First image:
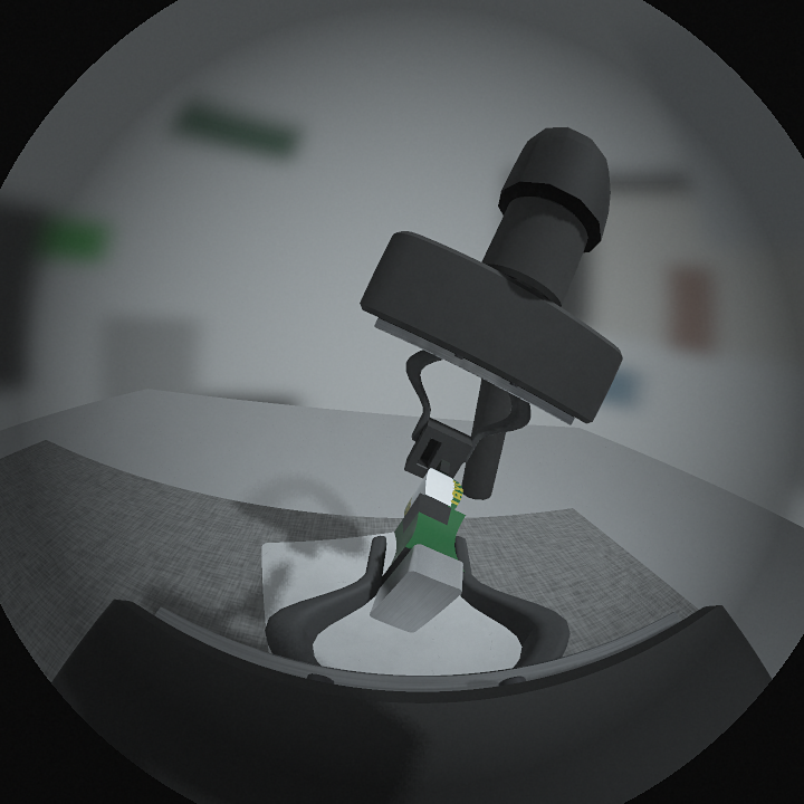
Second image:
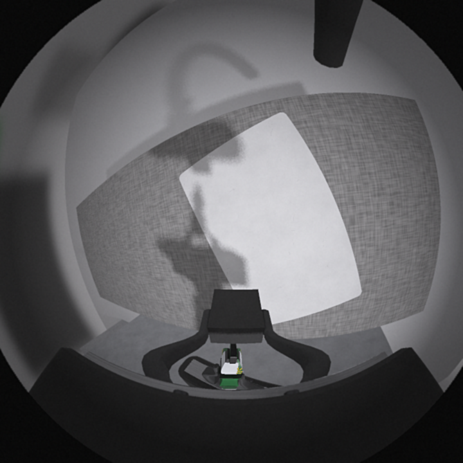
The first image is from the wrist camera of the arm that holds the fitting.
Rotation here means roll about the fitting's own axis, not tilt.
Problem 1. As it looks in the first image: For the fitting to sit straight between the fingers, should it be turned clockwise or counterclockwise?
counterclockwise
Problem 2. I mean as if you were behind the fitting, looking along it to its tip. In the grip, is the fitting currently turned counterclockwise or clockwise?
clockwise
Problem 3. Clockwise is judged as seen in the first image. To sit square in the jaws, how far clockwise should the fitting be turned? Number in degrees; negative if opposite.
-27
